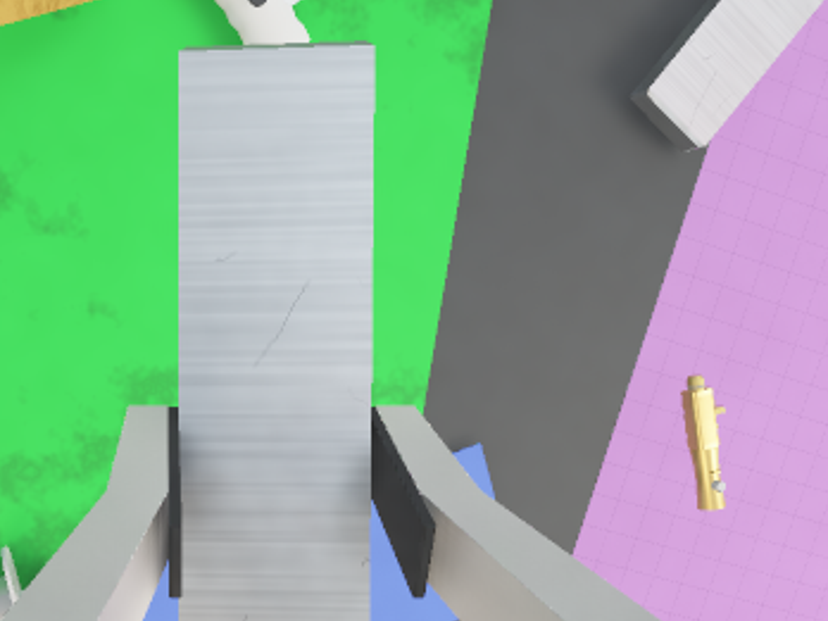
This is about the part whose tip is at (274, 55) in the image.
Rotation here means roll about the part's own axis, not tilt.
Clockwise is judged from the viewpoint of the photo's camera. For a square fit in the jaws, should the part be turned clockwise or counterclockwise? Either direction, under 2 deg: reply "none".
Clockwise
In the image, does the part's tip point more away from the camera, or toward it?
Away
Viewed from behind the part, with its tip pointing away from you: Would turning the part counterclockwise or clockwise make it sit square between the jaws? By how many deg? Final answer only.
Clockwise, 5 deg
